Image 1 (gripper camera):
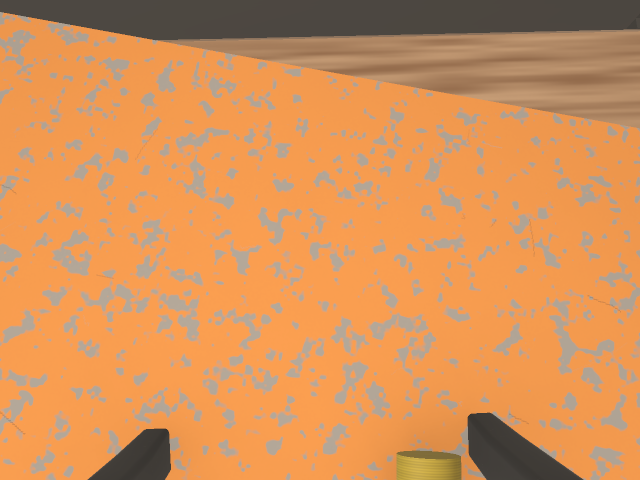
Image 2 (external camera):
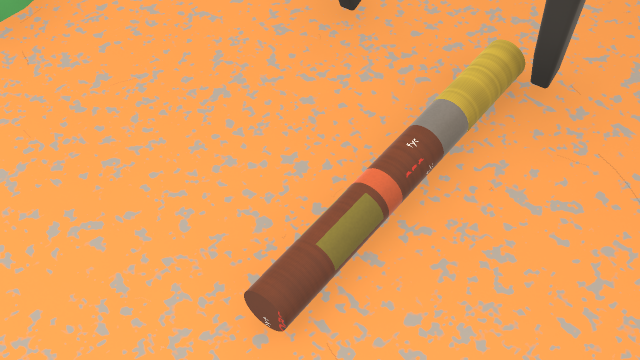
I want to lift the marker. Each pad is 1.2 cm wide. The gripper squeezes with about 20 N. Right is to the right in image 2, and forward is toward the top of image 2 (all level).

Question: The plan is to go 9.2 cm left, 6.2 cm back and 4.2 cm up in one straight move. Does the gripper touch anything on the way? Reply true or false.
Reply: true
